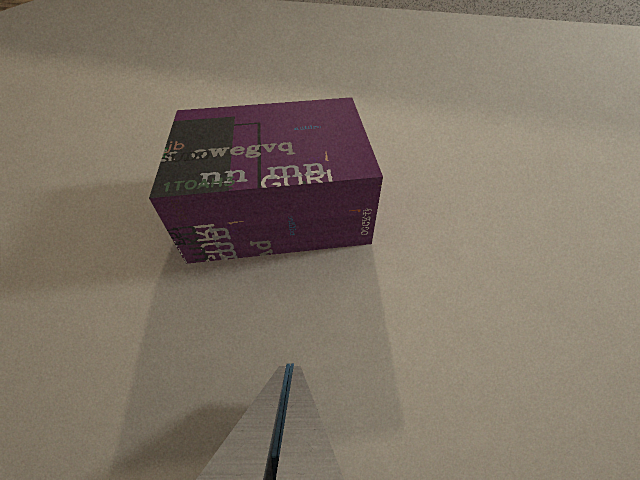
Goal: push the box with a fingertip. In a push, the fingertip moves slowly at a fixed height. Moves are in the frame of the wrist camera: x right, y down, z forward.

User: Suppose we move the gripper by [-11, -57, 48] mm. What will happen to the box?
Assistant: It slides along with almost no turn.
